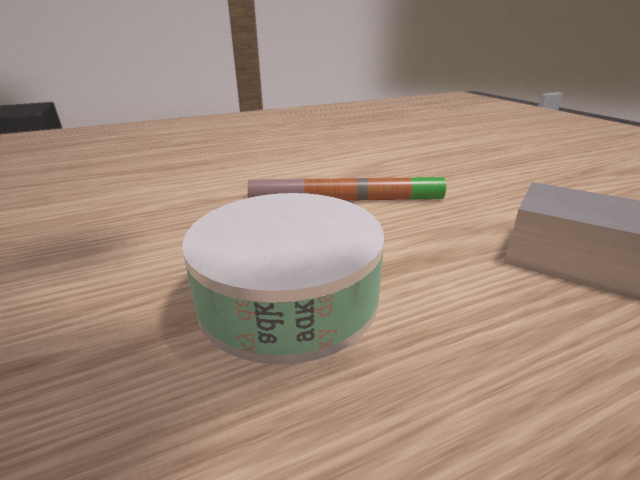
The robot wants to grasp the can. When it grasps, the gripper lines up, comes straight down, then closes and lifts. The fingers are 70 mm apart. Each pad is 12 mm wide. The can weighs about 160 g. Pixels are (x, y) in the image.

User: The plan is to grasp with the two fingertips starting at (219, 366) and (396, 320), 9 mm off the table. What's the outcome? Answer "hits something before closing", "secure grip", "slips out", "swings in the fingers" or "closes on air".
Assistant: slips out
